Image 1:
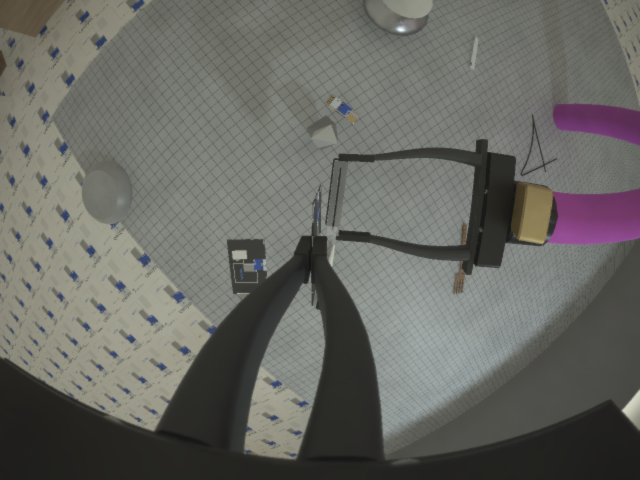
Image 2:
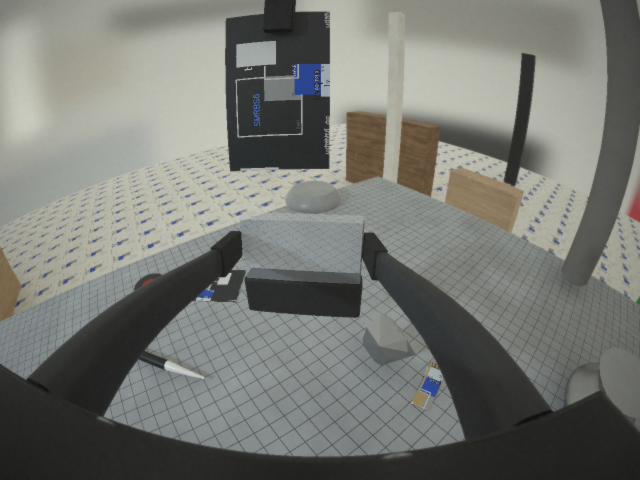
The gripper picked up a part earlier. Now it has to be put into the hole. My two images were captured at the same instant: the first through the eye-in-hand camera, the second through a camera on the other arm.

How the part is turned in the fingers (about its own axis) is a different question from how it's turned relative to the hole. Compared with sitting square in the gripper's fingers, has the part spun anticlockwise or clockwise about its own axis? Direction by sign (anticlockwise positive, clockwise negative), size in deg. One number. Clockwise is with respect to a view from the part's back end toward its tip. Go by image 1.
0.0
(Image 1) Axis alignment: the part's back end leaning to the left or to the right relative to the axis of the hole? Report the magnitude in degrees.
0.0°
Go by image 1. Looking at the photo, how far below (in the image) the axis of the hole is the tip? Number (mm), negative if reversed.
12.1
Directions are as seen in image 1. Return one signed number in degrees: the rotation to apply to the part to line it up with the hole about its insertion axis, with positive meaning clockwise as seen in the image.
5.9
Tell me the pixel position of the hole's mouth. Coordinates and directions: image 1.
[336, 199]
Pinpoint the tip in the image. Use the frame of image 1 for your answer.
[320, 219]
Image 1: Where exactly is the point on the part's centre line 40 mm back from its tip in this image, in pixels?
[317, 233]
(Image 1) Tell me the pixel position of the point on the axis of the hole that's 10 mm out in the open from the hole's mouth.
[336, 201]
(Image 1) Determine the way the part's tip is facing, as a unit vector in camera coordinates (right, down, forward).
[0.05, -0.30, 0.95]
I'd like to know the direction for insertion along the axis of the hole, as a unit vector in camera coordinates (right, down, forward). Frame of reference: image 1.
[0.05, -0.30, 0.95]
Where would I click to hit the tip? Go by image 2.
[278, 169]
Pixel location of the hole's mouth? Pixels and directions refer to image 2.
[301, 217]
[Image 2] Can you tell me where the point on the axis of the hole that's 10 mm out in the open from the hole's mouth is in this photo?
[300, 198]
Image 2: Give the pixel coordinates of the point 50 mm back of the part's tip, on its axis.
[276, 76]
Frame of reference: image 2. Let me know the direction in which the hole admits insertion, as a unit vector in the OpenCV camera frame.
[0.00, 0.91, 0.42]
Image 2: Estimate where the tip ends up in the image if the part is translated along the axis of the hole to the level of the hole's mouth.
[280, 209]
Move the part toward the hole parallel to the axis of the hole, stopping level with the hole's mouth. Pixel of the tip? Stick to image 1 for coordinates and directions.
[321, 213]
